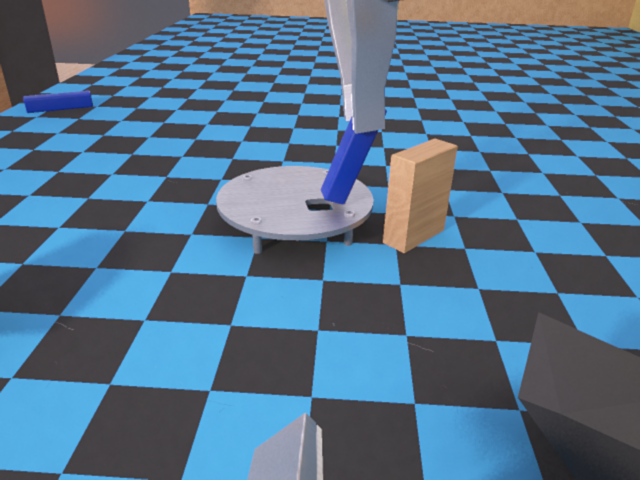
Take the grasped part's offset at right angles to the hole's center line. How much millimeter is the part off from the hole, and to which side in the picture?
7 mm to the right

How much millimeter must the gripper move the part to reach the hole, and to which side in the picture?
7 mm to the left

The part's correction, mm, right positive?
-7 mm

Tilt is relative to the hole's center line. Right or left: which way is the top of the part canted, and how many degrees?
Right, 20 degrees

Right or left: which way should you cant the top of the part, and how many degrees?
Left, 20 degrees

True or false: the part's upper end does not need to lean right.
true

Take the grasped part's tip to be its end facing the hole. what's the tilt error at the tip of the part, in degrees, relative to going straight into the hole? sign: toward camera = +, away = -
+3°

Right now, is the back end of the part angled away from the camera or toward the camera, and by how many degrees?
Away from the camera, 3 degrees
